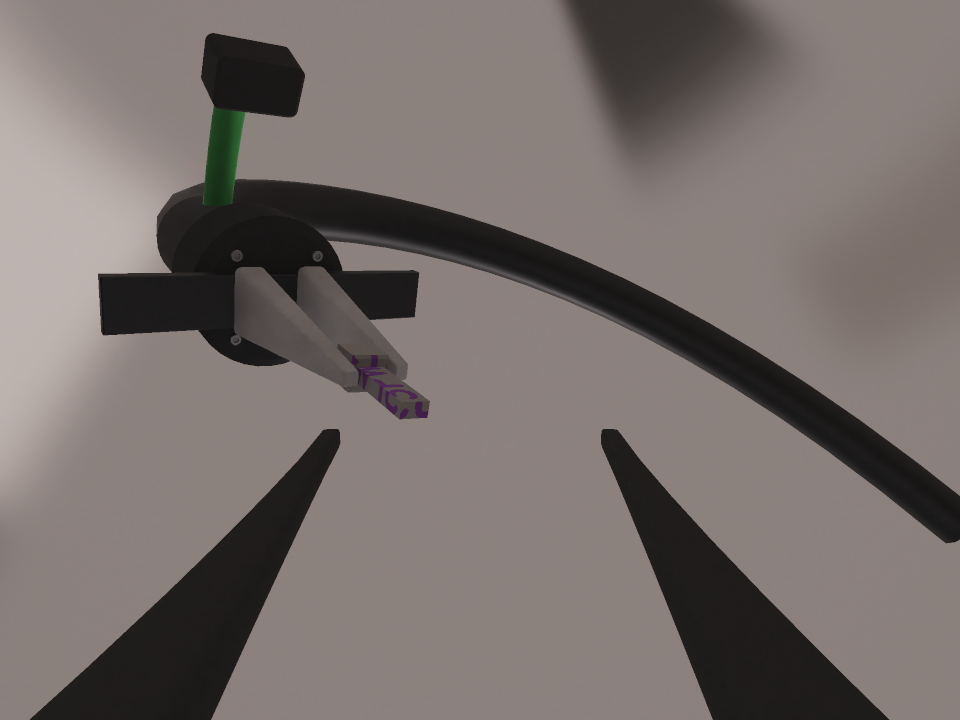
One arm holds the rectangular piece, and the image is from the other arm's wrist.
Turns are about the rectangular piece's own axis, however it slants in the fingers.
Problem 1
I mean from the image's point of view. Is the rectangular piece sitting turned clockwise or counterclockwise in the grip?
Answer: clockwise
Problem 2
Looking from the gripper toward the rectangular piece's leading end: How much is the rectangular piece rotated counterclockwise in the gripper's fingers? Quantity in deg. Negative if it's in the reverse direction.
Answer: 4
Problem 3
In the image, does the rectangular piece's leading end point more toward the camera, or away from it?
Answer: toward
